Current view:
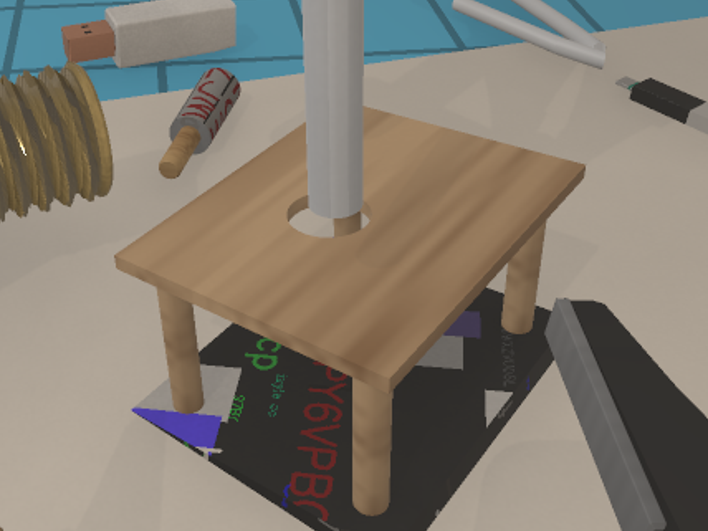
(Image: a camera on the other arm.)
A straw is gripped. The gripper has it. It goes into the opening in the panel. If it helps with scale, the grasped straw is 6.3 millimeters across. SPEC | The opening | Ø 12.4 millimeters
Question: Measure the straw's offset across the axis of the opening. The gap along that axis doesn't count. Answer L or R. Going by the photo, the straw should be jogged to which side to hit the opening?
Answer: L

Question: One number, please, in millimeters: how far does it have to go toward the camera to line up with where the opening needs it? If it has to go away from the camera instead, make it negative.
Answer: -23.2 mm

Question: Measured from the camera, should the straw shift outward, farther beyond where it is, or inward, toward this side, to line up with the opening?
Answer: Outward

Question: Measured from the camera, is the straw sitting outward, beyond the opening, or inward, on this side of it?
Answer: Inward
